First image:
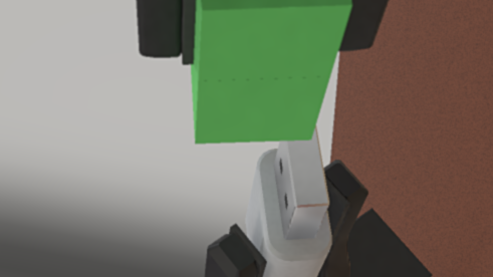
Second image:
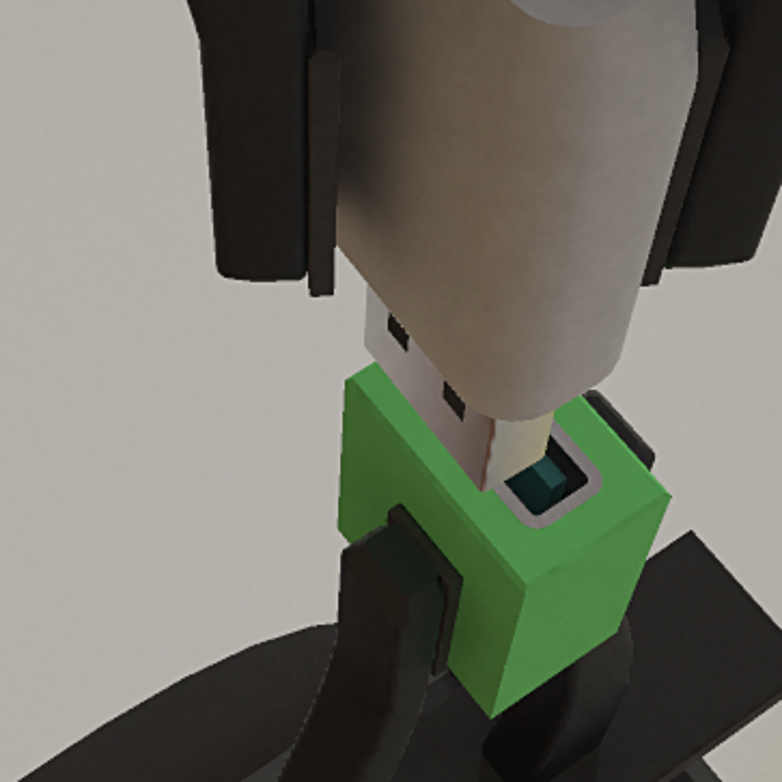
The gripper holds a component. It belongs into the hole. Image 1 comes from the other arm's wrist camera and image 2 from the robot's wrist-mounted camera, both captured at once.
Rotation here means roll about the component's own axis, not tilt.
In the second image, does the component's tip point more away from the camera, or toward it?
Away

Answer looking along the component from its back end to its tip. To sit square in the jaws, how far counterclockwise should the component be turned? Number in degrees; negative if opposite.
-31

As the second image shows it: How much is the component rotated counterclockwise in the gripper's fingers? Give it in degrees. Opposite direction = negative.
31
